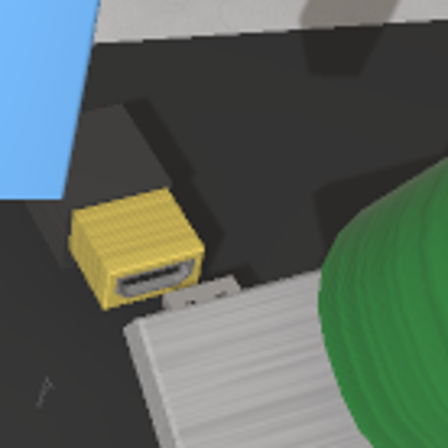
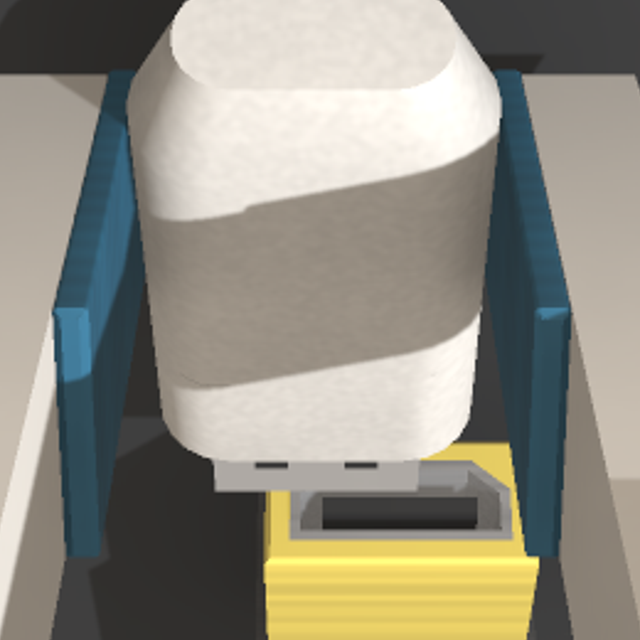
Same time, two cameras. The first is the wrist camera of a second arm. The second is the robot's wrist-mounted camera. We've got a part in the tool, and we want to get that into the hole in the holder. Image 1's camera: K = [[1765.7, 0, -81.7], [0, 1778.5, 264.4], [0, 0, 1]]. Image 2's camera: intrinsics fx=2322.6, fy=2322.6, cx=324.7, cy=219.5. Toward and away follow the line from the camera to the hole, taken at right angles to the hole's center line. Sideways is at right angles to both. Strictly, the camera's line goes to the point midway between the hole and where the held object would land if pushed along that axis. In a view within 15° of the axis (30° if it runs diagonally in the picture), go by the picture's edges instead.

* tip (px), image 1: (195, 292)
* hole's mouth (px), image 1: (154, 280)
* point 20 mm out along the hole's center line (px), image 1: (201, 358)
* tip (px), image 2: (316, 464)
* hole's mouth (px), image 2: (400, 500)
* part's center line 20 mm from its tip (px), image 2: (315, 311)
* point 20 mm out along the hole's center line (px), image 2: (408, 355)
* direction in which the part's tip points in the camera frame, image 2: [0.00, 0.57, 0.82]
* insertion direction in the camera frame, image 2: [0.00, 0.57, 0.82]
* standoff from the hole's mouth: 5.2 mm
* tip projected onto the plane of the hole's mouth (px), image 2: (316, 498)
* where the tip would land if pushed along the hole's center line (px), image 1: (183, 272)

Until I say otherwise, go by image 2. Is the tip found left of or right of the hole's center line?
left

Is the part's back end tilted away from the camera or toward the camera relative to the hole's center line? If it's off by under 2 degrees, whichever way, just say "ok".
ok
